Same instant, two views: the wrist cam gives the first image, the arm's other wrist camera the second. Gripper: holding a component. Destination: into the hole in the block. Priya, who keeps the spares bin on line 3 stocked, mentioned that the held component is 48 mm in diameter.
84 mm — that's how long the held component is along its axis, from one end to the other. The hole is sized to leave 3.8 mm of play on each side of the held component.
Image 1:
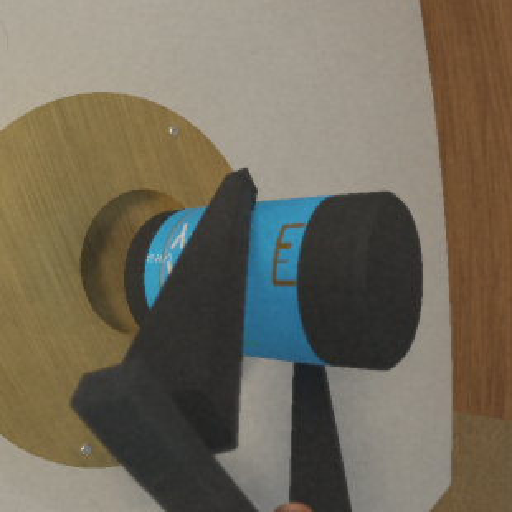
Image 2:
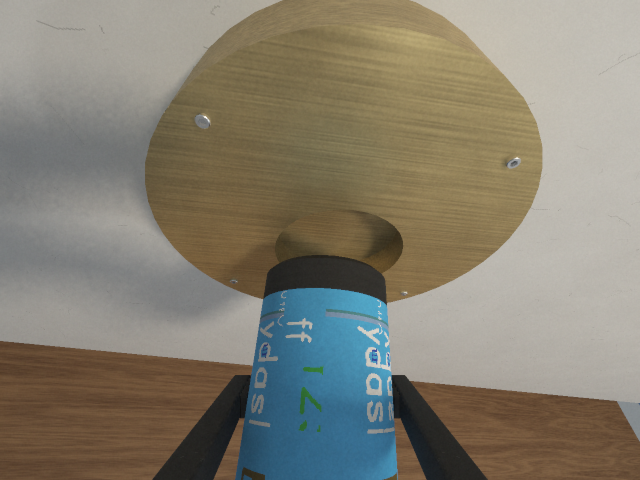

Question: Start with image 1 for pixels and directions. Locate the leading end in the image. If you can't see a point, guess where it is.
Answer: (172, 277)
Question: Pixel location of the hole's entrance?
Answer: (147, 263)
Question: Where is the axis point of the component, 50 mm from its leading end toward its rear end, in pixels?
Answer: (289, 279)
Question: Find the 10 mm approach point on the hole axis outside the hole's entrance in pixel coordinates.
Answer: (161, 264)
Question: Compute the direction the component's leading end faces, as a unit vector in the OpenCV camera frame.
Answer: [-0.86, 0.02, 0.52]
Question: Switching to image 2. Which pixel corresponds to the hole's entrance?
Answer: (338, 253)
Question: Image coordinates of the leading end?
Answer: (325, 278)
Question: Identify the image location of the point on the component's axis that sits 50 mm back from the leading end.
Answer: (319, 421)
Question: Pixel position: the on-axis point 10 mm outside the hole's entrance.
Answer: (339, 273)
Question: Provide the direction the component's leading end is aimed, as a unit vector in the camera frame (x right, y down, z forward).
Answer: [0.05, -0.88, 0.48]
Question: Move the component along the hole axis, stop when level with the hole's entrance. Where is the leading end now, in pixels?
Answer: (325, 253)
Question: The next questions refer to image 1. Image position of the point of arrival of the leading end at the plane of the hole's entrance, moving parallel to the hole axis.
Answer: (154, 275)
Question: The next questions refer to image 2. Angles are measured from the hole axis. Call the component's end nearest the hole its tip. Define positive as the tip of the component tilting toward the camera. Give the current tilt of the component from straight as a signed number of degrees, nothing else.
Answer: 9
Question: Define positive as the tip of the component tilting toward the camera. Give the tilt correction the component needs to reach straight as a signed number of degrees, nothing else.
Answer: -9
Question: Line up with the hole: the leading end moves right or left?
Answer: right
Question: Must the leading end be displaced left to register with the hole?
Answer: no
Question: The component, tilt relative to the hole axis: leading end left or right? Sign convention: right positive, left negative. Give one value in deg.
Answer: 4
